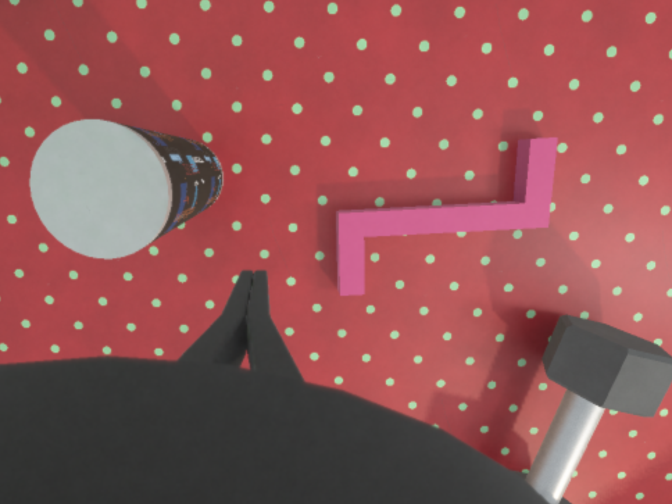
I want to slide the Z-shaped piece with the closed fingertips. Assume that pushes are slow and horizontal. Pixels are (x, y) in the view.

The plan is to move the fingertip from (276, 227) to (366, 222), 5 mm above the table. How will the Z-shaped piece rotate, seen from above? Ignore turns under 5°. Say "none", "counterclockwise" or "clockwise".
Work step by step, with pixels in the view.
In the view, it goes mostly right.
The center of mass is at (439, 218).
The push's line passes through the center of mass.
Pushing right, through the center of mass, slides it with almost no turn.
Answer: none
